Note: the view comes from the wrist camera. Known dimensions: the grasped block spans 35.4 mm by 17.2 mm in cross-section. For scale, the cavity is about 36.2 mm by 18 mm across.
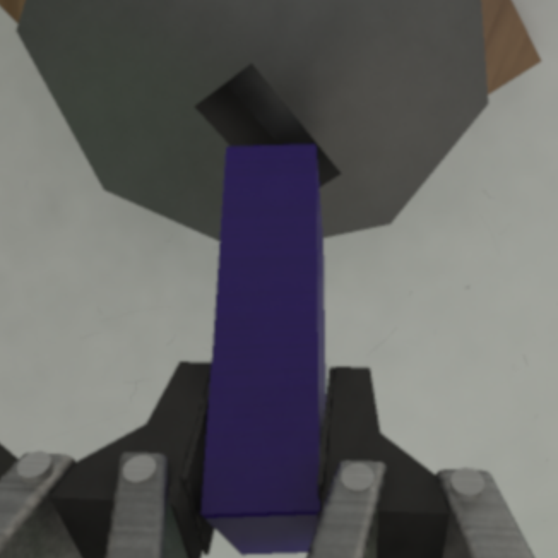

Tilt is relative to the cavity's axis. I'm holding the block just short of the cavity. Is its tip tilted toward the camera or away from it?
Toward the camera.

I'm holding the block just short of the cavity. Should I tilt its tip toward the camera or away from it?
Away from the camera.

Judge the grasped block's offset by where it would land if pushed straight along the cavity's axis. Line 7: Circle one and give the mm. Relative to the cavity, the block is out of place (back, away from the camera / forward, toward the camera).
Forward, toward the camera, 3.4 mm

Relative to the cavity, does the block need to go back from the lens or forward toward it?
Back from the lens, 3.4 mm.

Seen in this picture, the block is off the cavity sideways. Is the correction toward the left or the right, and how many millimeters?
Toward the left, 2.6 mm

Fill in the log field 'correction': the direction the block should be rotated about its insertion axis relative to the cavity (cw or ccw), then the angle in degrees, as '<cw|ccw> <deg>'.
ccw 33

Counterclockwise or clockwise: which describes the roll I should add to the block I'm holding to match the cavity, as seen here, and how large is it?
Counterclockwise, 33°.
